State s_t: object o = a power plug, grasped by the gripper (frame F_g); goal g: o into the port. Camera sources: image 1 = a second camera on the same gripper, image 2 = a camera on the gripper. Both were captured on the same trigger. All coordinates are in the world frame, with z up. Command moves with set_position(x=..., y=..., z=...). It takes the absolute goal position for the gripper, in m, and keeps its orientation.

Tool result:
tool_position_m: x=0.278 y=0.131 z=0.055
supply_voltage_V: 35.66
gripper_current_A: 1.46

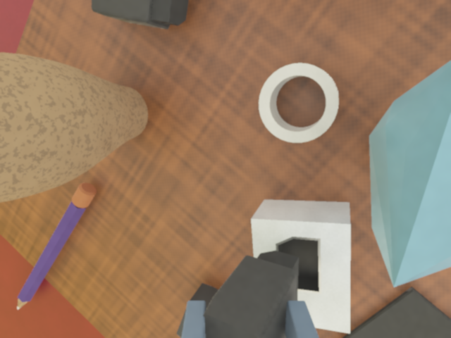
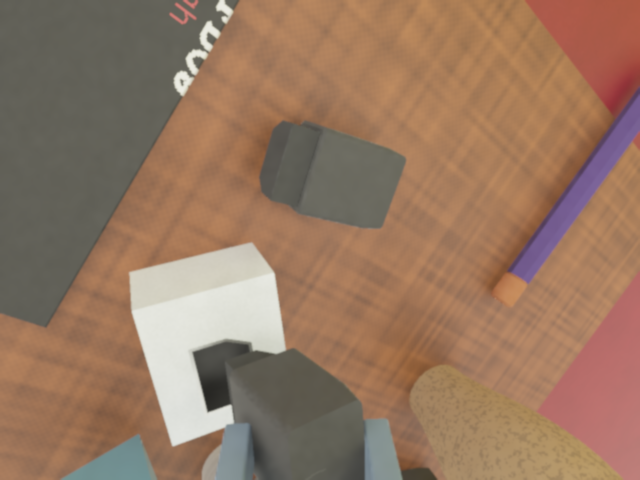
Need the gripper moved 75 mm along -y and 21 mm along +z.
set_position(x=0.278, y=0.056, z=0.076)
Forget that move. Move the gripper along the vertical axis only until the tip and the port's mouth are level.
set_position(x=0.278, y=0.131, z=0.047)
